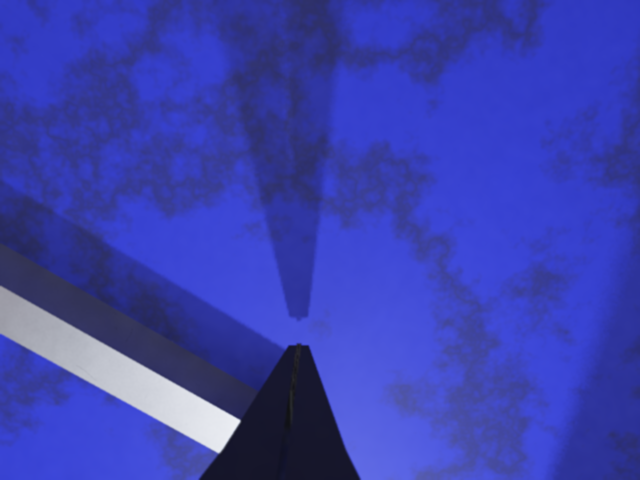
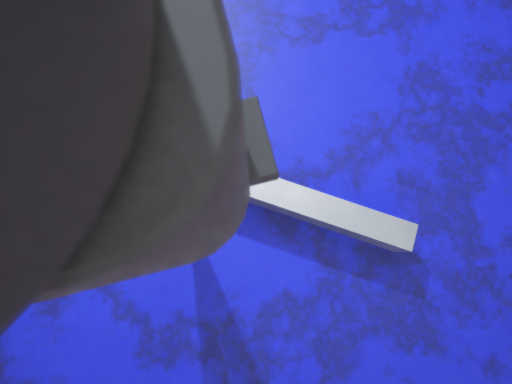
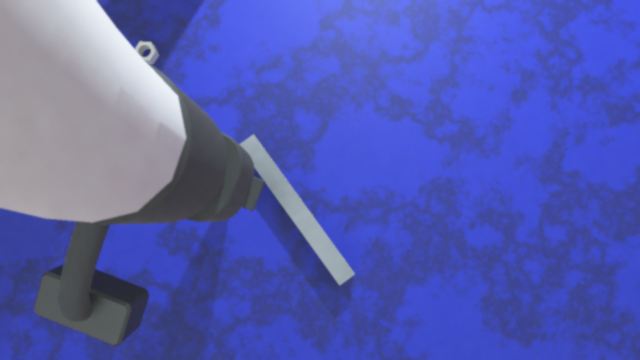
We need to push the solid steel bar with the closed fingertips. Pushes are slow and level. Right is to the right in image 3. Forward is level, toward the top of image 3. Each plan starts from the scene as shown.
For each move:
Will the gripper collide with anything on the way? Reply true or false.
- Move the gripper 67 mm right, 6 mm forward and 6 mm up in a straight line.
true
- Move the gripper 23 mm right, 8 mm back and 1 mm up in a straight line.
false
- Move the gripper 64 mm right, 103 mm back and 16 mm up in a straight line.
false
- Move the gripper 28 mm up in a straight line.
false
